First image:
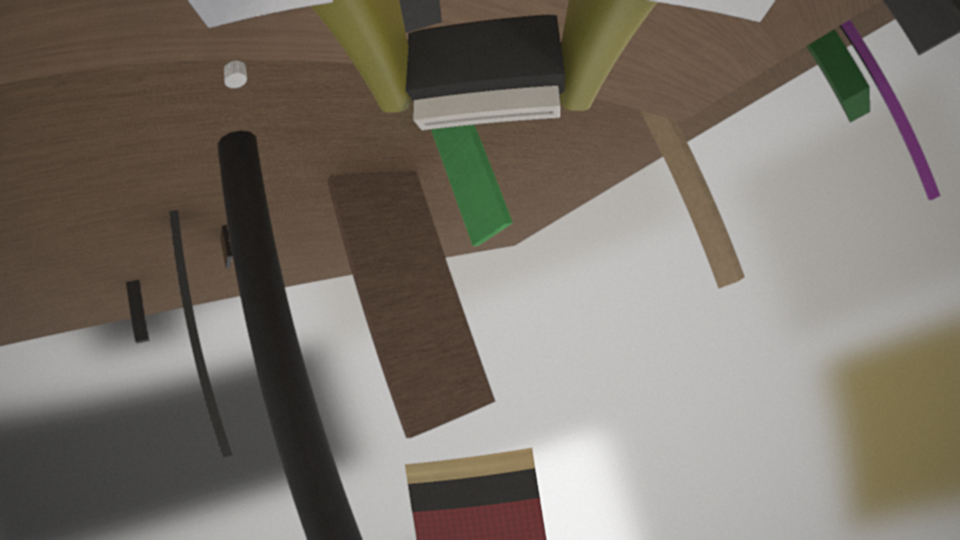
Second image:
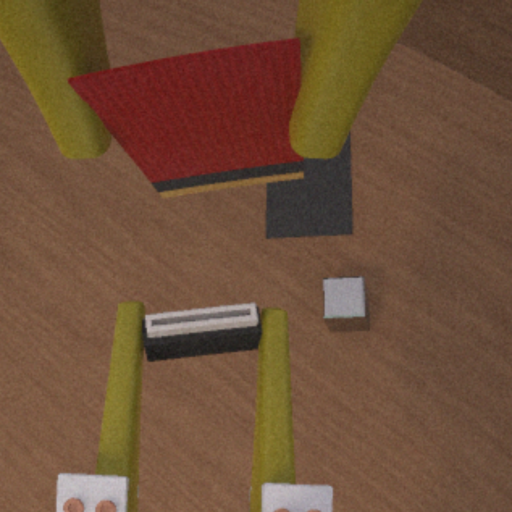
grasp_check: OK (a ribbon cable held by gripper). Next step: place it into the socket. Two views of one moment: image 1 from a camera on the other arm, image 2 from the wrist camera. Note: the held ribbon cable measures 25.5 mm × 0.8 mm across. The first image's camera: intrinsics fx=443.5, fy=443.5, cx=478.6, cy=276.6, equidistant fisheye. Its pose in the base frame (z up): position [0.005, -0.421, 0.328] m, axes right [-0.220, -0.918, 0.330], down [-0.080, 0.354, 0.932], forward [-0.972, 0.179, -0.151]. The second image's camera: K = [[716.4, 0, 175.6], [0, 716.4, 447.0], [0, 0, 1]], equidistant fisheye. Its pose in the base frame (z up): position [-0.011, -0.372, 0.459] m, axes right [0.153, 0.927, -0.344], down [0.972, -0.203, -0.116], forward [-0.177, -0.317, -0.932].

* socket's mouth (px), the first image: [487, 118]
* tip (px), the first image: [467, 457]
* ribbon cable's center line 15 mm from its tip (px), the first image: [478, 530]
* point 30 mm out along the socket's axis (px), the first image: [491, 265]
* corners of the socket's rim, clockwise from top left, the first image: [423, 123], [552, 111], [552, 115], [425, 127]
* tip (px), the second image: [232, 185]
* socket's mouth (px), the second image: [201, 316]
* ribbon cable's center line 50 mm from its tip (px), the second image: [186, 71]
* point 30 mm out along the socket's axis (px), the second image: [201, 270]
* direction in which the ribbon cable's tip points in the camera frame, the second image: [0.18, -0.09, 0.98]
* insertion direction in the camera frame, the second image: [0.03, 0.17, 0.98]
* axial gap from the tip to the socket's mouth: 66.9 mm
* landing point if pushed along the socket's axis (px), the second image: [222, 315]
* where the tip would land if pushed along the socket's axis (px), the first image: [459, 120]
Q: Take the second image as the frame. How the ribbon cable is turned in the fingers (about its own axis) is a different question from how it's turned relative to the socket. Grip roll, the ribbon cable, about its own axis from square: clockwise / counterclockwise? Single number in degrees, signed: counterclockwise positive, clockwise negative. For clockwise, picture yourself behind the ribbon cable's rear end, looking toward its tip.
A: 7
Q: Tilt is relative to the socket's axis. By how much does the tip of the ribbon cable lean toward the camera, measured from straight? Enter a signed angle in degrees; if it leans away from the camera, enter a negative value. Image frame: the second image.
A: -16°
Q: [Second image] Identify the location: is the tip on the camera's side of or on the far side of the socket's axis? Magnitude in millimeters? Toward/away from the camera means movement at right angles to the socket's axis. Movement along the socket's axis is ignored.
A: far side, 0.6 mm
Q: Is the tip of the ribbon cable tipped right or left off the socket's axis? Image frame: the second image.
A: right
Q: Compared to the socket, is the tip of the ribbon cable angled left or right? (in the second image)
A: Right.
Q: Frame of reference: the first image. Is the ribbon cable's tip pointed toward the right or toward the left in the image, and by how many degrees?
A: Toward the left, 7°
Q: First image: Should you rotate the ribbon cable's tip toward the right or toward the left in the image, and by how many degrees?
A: Toward the right, 7°
